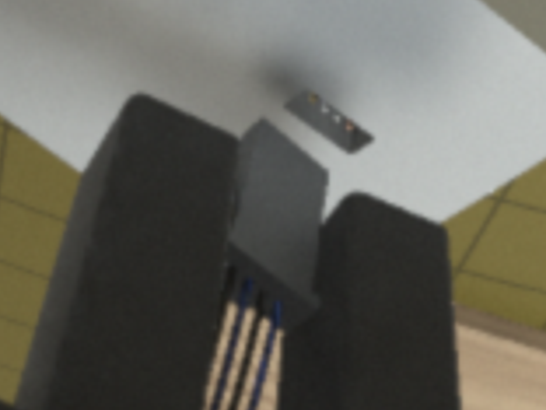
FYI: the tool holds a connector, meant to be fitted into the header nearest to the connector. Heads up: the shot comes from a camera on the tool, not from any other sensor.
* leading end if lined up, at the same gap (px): (322, 152)
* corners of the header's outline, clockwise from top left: (281, 106), (306, 87), (377, 138), (350, 156)
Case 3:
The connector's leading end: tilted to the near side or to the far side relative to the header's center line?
far side
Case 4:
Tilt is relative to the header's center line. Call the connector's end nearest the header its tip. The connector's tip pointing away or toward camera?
away
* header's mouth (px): (329, 122)
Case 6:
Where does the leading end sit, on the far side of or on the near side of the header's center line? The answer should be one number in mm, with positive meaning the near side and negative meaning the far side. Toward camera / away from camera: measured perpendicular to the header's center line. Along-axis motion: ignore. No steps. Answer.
-2
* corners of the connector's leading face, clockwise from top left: (238, 137), (263, 114), (331, 171), (306, 193)
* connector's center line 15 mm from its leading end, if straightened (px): (260, 249)
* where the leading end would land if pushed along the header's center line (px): (292, 125)
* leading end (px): (285, 154)
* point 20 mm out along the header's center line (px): (301, 248)
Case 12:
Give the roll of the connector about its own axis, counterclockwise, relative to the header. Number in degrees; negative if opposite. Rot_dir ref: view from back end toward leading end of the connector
0
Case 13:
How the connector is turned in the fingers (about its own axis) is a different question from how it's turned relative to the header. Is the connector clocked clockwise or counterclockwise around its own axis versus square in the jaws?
clockwise
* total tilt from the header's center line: 16°
